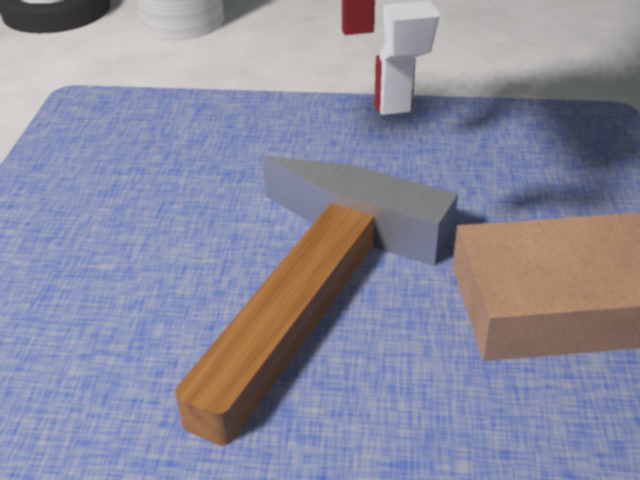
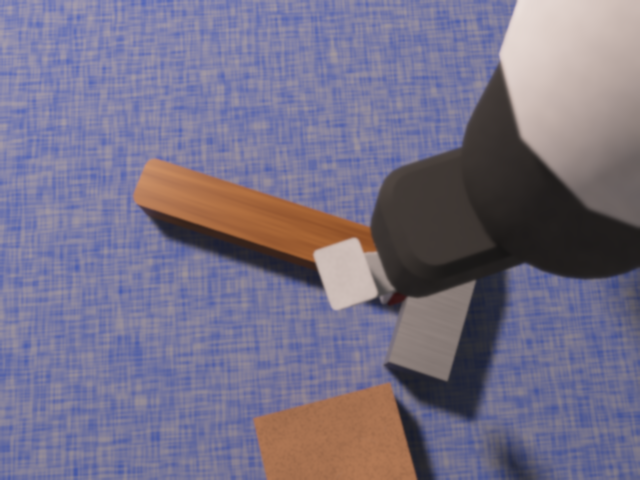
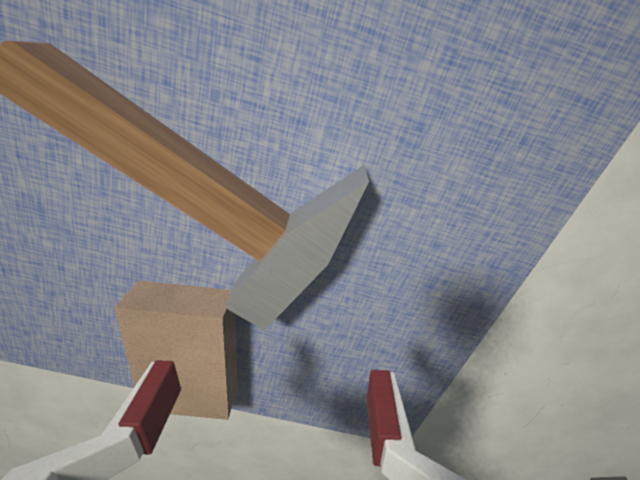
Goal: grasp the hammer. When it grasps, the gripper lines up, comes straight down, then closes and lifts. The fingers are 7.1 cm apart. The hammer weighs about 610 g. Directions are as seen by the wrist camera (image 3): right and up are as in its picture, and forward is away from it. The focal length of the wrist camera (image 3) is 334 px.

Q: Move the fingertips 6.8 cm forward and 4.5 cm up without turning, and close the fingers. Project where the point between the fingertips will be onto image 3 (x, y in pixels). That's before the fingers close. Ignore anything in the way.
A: (289, 252)

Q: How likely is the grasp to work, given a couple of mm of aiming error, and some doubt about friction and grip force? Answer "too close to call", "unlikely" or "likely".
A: too close to call
